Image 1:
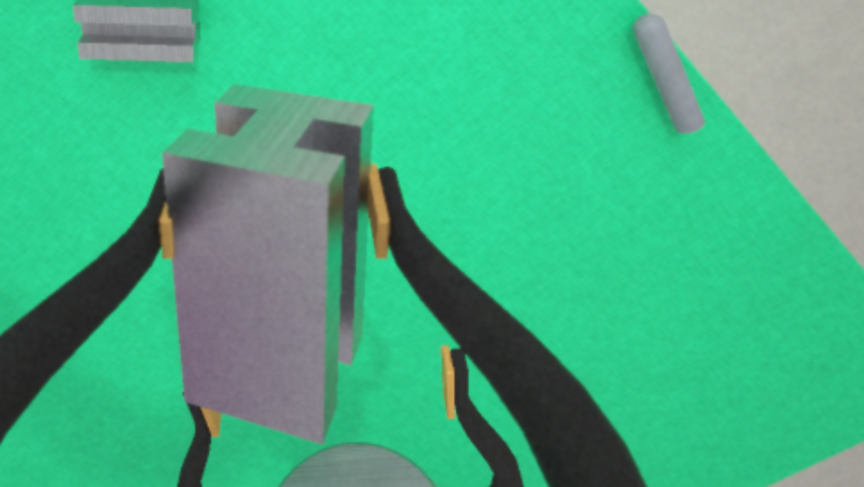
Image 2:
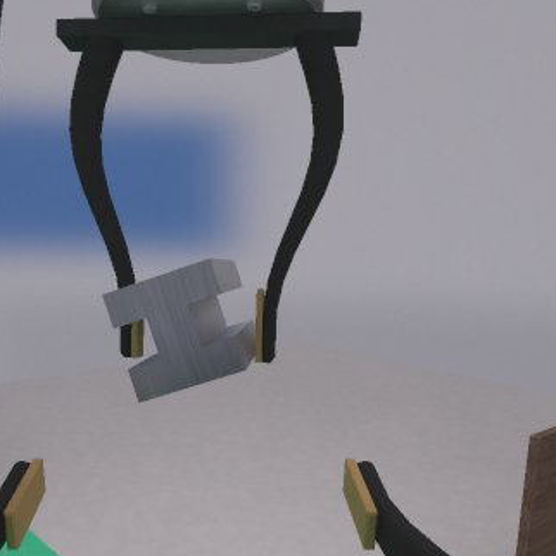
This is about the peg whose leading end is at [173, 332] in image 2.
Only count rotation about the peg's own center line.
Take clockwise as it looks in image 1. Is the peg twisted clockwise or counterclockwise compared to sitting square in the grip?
clockwise
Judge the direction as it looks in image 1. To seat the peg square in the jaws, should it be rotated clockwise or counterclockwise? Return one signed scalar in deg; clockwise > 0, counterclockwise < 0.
-20
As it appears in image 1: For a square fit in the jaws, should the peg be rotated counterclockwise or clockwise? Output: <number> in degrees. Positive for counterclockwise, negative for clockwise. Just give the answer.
20
